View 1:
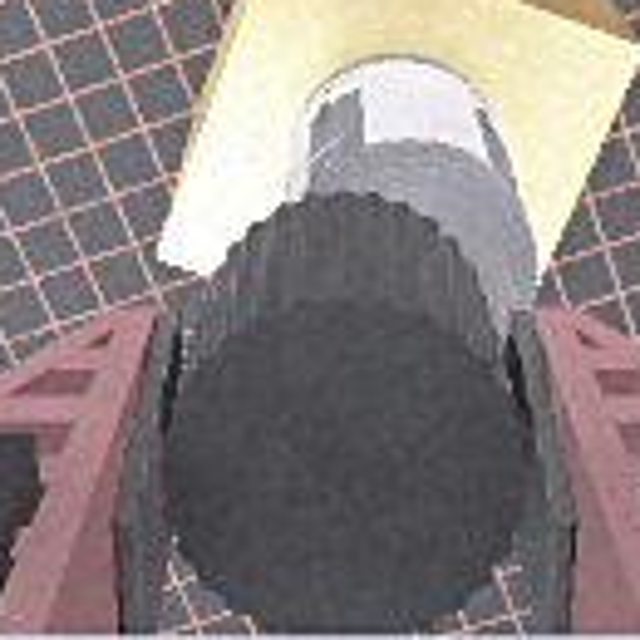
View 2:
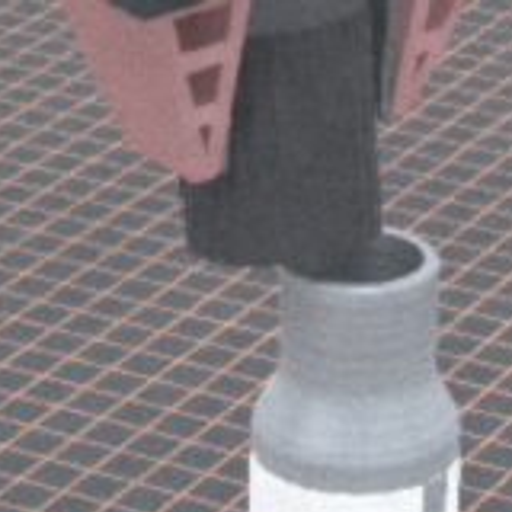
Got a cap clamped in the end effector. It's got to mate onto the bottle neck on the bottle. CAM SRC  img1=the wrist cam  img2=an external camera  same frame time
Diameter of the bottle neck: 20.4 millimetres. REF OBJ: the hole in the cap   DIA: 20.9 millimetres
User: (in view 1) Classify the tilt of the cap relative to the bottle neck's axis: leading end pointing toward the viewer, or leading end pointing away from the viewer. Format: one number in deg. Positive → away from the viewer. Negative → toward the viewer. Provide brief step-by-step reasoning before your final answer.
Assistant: If it were straight, the cap would be seen about 27° from end-on
It's seen about 19° from end-on
Its rear end leans 27 - 19 = 8° toward the viewer, so its leading end points away from the viewer
So: 8
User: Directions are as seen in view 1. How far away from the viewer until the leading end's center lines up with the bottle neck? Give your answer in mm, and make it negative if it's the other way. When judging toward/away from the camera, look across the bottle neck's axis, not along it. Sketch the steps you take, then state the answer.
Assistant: View 1: leading end at [344, 330], bottle neck at [423, 382]
View 2: leading end at [283, 234], bottle neck at [360, 256]
Let g be the gap along the axis, d the offset away from view 1's camera, and s the offset to the right in view 1
s ≈ -6.7 mm
In view 1 it looks -5.2 mm out along the axis: 0.49 g + 0.87 d + 0.04 s = -5.2
In view 2 it looks 2.7 mm out along the axis: 0.91 g - 0.28 d + 0.3 s = 2.7
Solving: g = 2.9 mm, d = -7.3 mm
So: 7.3
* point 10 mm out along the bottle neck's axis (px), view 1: [430, 440]
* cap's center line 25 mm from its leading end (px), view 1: [344, 448]
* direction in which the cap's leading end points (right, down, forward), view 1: [0.00, -0.18, 0.98]
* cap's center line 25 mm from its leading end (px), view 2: [268, 43]
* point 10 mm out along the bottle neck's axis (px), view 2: [362, 184]
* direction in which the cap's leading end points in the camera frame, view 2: [0.10, 0.88, 0.46]
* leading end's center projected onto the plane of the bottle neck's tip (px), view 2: [283, 254]
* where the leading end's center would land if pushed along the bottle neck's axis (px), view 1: [344, 315]
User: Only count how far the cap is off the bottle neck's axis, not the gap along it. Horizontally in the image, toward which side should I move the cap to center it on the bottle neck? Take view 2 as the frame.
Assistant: The right.
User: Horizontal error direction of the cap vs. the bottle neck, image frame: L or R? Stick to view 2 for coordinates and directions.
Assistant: L
